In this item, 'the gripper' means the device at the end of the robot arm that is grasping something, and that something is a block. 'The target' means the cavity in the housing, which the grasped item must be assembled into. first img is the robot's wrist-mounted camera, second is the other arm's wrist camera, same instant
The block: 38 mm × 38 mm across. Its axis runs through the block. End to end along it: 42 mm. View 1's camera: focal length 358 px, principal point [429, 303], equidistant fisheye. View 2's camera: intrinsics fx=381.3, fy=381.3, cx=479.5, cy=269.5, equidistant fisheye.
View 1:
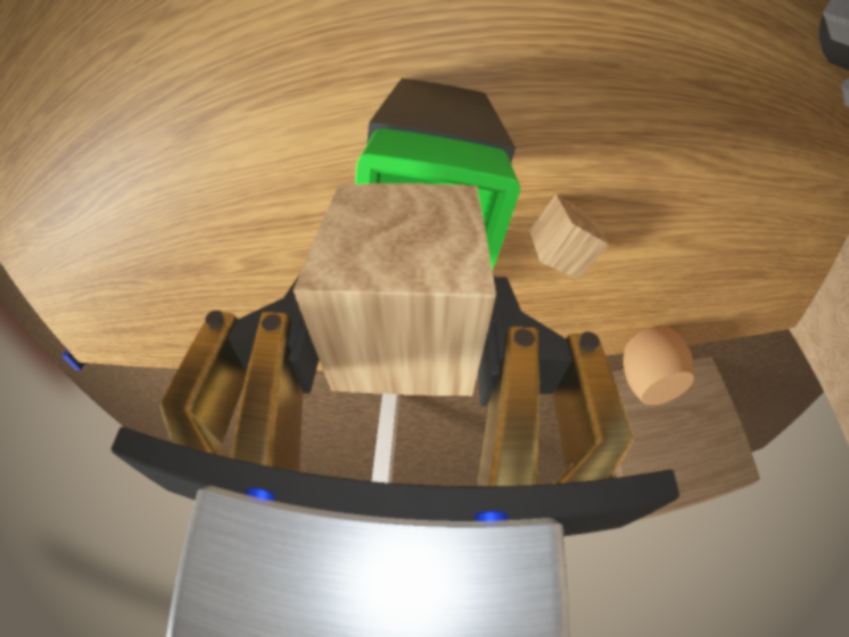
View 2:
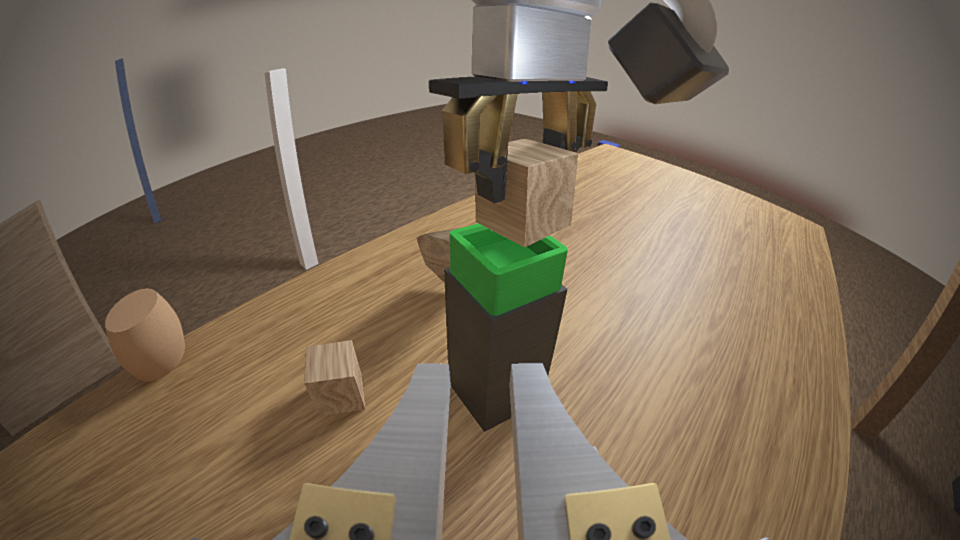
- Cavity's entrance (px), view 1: [428, 235]
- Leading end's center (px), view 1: [408, 238]
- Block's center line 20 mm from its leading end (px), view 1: [403, 284]
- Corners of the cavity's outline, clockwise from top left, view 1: [376, 174], [499, 195], [470, 285], [368, 270]
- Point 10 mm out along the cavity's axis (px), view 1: [427, 252]
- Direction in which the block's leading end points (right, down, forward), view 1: [0.02, -0.73, 0.68]
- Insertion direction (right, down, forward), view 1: [0.04, -0.70, 0.72]
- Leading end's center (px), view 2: [523, 223]
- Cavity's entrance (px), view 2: [507, 239]
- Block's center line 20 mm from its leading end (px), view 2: [525, 190]
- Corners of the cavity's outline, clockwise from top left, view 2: [461, 233], [515, 218], [555, 246], [498, 265]
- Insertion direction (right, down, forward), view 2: [-0.03, 0.82, 0.57]
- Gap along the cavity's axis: 11 mm
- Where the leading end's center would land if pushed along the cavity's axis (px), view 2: [521, 240]
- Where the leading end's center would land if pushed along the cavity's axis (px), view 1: [411, 220]
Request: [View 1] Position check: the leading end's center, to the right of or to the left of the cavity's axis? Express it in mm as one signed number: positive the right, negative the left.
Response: -6
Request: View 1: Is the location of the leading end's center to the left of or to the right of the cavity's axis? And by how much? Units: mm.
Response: 6 mm left
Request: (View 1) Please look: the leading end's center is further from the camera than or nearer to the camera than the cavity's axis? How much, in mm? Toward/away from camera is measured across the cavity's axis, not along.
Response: 5 mm nearer
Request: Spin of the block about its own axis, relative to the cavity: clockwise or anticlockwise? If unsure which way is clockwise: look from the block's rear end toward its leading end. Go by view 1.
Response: Anticlockwise
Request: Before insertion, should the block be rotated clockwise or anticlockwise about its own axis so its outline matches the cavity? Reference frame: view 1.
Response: Clockwise
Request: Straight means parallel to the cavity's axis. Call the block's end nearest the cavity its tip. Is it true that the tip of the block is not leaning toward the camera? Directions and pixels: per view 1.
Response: No
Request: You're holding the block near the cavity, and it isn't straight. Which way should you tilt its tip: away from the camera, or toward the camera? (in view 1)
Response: away
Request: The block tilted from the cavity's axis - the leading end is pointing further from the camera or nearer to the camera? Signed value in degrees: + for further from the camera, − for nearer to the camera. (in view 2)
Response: -1
